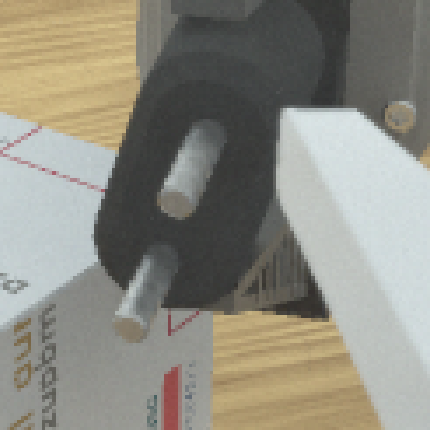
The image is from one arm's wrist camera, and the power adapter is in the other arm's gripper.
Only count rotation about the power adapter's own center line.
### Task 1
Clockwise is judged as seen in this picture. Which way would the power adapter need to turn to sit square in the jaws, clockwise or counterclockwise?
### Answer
Counterclockwise
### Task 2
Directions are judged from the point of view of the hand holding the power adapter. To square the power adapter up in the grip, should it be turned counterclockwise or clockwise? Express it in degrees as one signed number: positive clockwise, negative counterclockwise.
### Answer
17
